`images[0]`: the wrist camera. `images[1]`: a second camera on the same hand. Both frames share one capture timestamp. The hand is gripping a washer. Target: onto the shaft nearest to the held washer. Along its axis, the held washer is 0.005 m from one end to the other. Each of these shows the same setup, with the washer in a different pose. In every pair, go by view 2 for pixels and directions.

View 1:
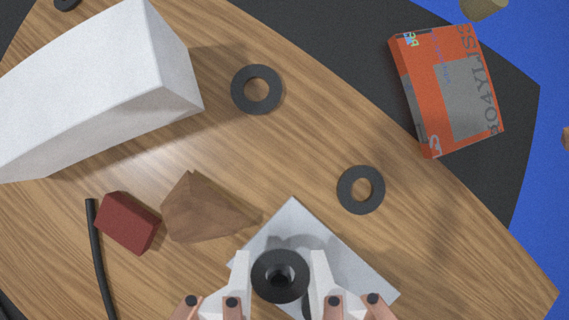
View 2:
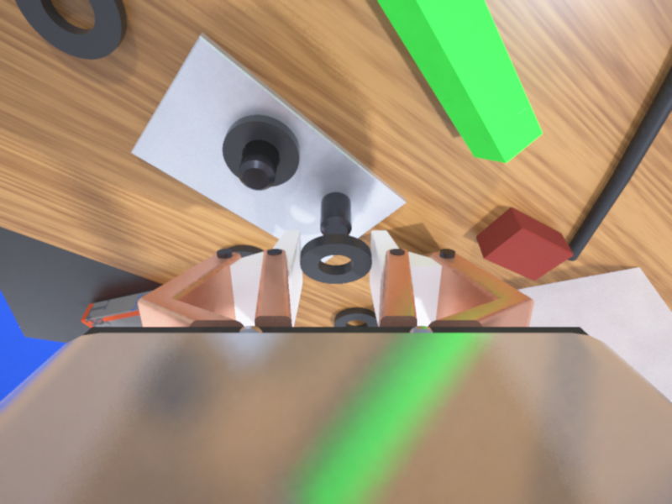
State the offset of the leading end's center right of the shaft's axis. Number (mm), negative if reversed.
0.0
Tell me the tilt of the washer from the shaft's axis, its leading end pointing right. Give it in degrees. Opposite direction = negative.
0
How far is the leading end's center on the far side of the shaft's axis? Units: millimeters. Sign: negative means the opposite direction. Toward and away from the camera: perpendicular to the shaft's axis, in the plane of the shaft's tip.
6.9
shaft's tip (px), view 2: (335, 231)

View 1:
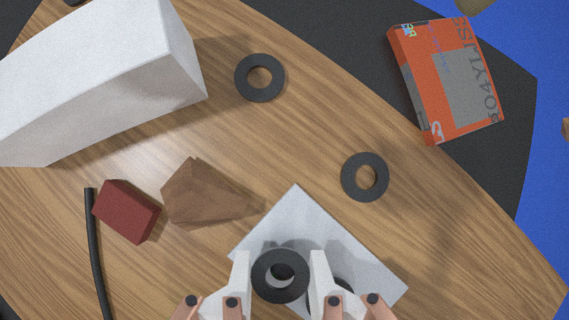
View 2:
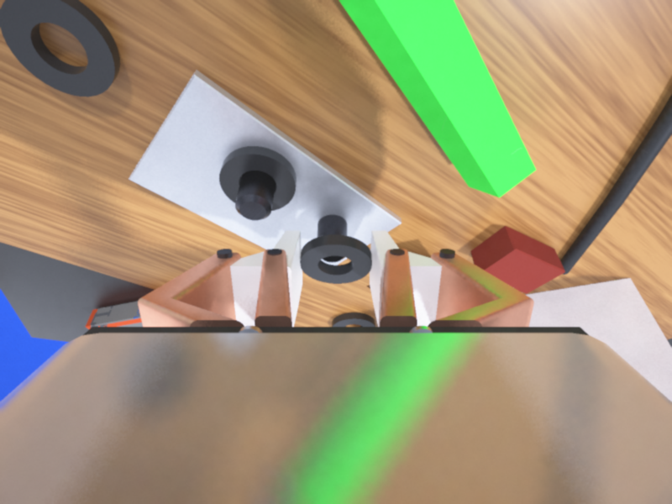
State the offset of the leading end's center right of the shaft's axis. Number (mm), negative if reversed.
1.5
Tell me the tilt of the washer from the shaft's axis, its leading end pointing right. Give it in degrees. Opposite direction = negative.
2
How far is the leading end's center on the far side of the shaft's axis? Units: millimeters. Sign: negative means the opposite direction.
-1.6
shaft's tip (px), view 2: (332, 255)

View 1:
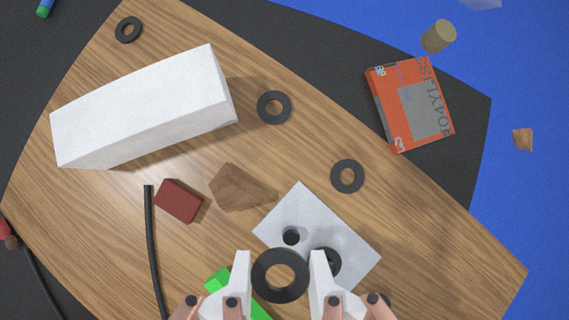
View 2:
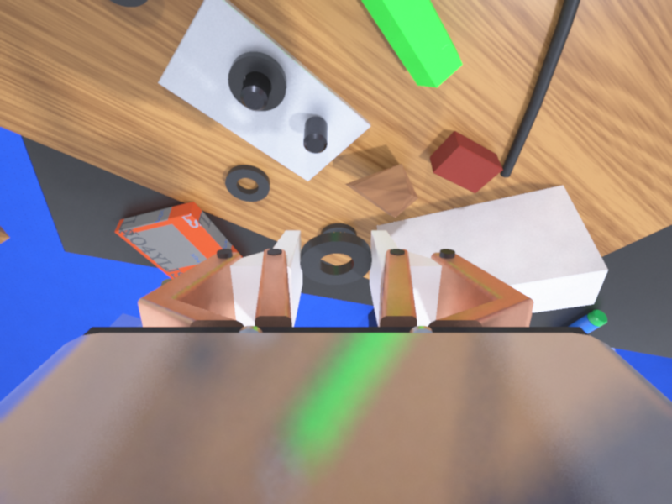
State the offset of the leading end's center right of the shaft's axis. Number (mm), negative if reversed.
10.1
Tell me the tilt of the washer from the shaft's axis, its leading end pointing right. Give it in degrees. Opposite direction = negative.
-2
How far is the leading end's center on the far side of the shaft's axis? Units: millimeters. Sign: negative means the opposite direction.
-3.0
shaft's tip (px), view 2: (315, 145)
